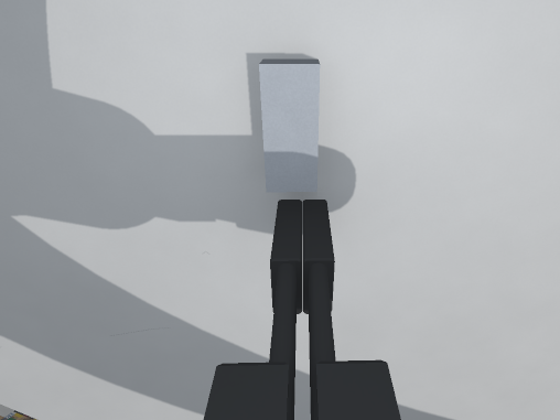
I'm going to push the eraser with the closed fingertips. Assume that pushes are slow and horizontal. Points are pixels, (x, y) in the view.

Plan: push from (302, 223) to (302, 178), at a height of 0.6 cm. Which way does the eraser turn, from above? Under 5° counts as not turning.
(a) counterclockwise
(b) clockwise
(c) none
c
